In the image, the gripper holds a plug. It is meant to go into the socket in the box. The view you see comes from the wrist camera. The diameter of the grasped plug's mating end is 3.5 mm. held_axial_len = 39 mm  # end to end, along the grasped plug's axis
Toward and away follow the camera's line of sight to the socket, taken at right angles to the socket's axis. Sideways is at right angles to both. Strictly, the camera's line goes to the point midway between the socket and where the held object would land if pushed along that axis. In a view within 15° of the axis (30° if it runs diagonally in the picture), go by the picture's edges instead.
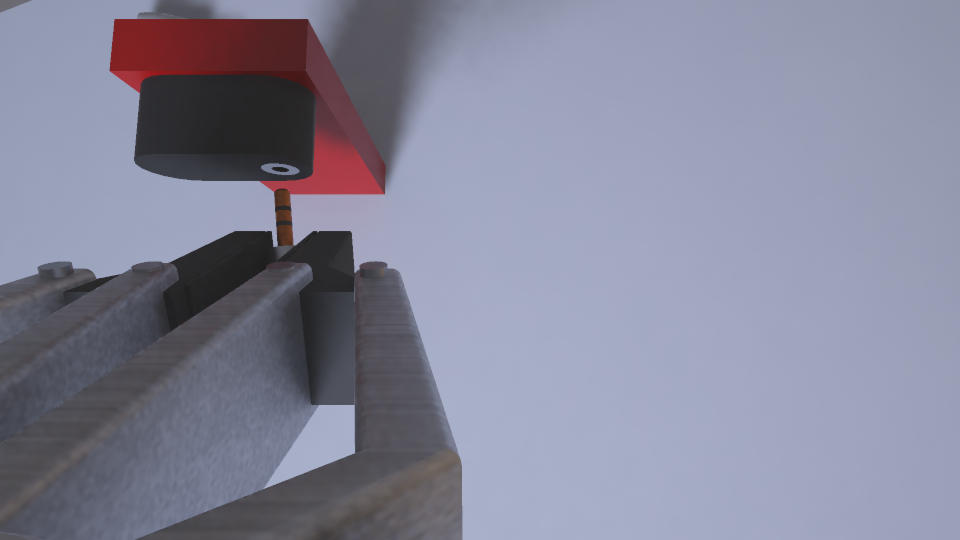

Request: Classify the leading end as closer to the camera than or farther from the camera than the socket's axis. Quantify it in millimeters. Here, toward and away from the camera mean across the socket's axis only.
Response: 0 mm

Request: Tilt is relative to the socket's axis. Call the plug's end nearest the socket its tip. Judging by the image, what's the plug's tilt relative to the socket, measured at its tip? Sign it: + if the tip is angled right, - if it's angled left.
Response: -6°

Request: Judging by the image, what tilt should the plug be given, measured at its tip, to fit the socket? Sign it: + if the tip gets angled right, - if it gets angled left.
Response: 6°

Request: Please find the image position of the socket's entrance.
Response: [280, 169]

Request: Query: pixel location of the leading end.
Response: [281, 190]

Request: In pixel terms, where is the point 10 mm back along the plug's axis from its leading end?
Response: [284, 232]

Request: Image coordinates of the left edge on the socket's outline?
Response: [271, 168]

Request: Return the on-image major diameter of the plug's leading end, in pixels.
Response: 11

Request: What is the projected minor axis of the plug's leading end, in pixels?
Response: 3

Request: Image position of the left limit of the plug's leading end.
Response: [276, 190]

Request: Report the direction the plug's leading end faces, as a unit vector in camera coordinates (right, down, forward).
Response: [-0.11, -0.98, 0.13]

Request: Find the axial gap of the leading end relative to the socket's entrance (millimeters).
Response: 5

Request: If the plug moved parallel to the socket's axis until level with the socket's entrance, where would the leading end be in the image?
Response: [282, 169]

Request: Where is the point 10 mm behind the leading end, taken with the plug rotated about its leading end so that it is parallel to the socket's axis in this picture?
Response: [279, 232]

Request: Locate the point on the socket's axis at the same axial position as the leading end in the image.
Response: [279, 190]

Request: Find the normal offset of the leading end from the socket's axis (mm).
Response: 1
